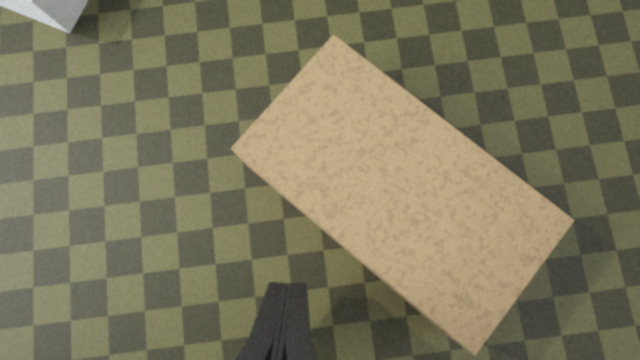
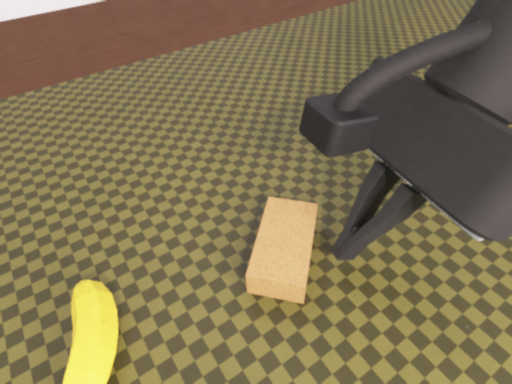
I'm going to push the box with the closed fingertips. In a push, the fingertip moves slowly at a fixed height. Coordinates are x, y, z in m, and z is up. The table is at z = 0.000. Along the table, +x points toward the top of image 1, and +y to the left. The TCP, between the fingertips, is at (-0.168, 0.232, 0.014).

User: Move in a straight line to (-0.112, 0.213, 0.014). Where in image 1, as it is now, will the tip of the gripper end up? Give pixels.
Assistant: (348, 136)

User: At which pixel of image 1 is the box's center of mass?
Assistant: (390, 189)

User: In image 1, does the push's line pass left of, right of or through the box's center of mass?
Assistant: Left of it

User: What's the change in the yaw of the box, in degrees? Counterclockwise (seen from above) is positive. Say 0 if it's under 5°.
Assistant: -41
